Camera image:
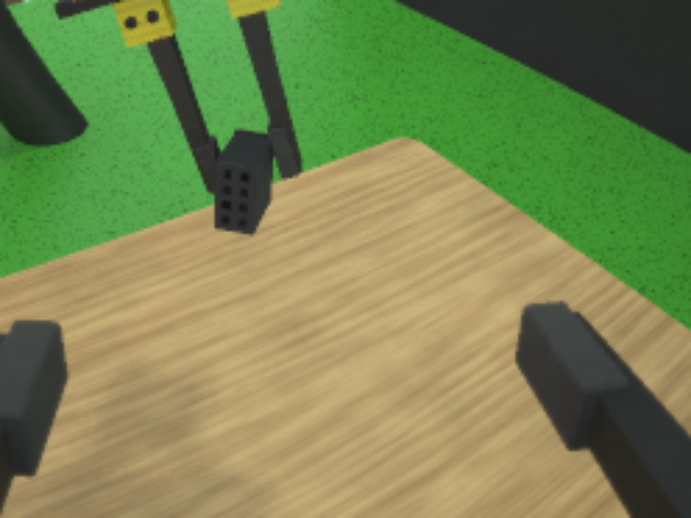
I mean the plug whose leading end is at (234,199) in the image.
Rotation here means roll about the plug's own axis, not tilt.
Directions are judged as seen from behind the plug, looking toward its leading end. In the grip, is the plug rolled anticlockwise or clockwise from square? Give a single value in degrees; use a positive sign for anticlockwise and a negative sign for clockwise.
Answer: 19

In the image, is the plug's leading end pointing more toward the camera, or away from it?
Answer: Toward
